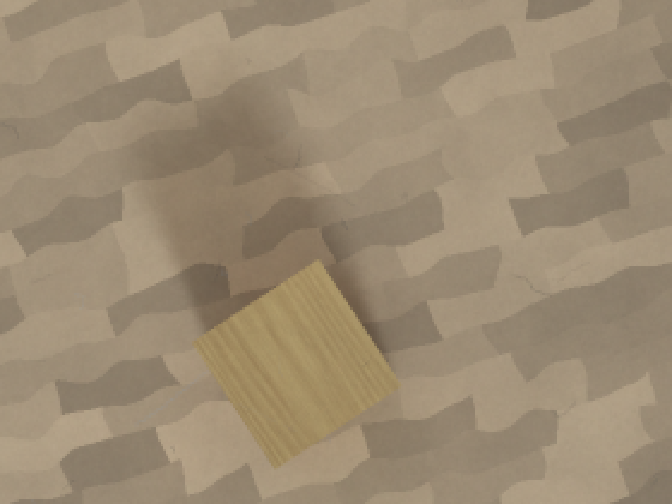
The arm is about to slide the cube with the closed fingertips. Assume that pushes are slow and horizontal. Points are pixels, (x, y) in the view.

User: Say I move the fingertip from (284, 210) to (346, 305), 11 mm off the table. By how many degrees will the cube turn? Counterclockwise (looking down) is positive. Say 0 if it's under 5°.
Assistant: -41
